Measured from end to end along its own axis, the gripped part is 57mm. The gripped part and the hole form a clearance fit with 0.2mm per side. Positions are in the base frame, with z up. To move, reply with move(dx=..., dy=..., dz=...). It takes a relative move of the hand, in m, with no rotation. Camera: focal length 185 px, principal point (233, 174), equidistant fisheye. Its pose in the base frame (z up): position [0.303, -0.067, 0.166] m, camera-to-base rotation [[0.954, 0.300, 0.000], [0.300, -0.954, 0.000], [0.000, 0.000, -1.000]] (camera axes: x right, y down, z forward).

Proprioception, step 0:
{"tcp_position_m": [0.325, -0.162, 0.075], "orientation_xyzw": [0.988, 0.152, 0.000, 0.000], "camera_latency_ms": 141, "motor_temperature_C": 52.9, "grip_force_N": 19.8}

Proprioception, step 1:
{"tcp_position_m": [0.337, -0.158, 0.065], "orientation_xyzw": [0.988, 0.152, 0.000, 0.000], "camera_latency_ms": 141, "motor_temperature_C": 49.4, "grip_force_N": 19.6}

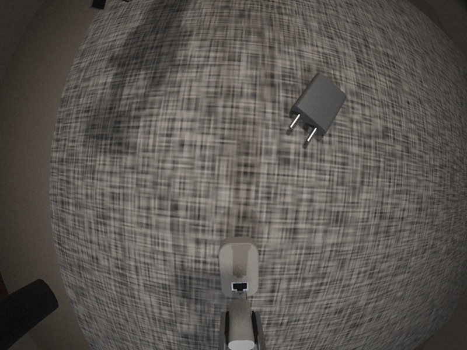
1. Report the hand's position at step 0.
[0.325, -0.162, 0.075]

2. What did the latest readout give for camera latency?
141 ms

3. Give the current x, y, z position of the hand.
[0.337, -0.158, 0.065]

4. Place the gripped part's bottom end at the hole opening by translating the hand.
move(dx=0.001, dy=0.001, dz=-0.010)
